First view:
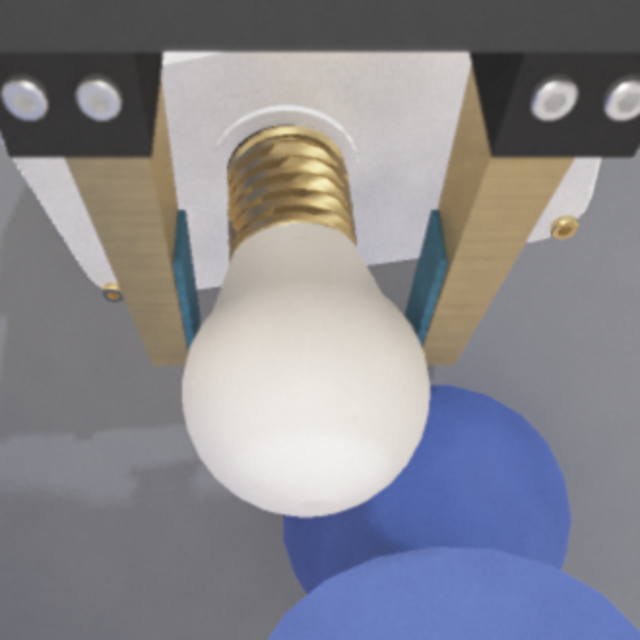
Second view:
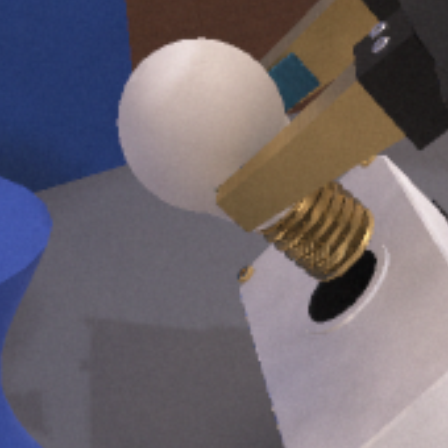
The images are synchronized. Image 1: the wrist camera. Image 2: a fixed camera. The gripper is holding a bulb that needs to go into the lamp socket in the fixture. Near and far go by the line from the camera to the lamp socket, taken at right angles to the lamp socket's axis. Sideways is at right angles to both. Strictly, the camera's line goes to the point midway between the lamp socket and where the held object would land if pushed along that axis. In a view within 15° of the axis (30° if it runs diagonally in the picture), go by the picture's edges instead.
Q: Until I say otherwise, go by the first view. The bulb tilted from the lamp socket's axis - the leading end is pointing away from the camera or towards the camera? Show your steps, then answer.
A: Leading end at [286, 173]
50 mm back along its center line: [303, 375]
If it were straight, that would be at [289, 370]
The difference has a component of 5.5 px away from the camera
At about 3.11 px/mm, that's 5.5 / 3.11 = 1.8 mm
Its tail end leans asin(1.8 / 50) = 2° that way, so its leading end points towards the camera
So: Towards
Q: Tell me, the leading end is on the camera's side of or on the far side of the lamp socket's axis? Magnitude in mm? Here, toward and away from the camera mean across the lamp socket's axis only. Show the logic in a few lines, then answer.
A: The first view: leading end at [286, 173], lamp socket at [284, 176]
The second view: leading end at [343, 246], lamp socket at [341, 285]
Let g be the gap along the axis, d the offset away from the first view's camera, and s the offset to the right in the first view
s ≈ 0.4 mm
In the first view it looks -0.5 mm out along the axis: 0.66 g + 0.75 d = -0.5
In the second view it looks -8.6 mm across the axis (down is positive): 0.93 d + 0.36 s = -8.6
Solving: g = 9.9 mm, d = -9.4 mm
So: Camera's side, 9.4 mm
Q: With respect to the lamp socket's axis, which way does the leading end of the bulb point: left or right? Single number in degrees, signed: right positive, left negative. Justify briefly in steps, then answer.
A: Leading end at [286, 173]
50 mm back along its center line: [303, 375]
If it were straight, that would be at [289, 370]
The difference has a component of 14.2 px right
At about 5.52 px/mm, that's 14.2 / 5.52 = 2.6 mm
Its tail end leans asin(2.6 / 50) = 3° that way, so its leading end points left
So: -3
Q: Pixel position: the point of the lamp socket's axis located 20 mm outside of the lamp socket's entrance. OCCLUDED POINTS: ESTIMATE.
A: [285, 241]
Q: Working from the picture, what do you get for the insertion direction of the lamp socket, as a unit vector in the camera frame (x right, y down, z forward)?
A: [0.00, -0.89, 0.45]
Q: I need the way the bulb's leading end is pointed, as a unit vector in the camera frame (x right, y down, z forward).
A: [-0.05, -0.91, 0.42]
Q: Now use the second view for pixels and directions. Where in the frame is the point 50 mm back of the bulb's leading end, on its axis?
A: [214, 136]
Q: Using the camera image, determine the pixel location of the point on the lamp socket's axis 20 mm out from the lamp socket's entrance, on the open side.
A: [295, 242]
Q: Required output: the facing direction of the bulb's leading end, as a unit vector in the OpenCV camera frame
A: [0.66, 0.47, 0.58]
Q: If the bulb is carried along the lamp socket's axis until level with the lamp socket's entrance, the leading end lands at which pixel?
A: [365, 267]
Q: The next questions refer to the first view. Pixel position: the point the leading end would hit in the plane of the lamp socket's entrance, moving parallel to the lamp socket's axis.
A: [286, 141]
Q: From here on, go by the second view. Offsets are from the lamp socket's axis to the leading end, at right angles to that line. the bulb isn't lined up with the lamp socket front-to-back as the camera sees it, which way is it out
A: forward, toward the camera
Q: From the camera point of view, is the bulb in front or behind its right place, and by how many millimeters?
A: In front, 3.7 mm
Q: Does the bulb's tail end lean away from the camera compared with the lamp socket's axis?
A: No
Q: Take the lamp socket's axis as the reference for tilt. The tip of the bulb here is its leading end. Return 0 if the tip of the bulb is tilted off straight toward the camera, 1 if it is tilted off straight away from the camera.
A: 1
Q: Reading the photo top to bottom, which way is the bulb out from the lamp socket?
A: Toward the top
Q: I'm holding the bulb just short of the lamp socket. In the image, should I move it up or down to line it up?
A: down
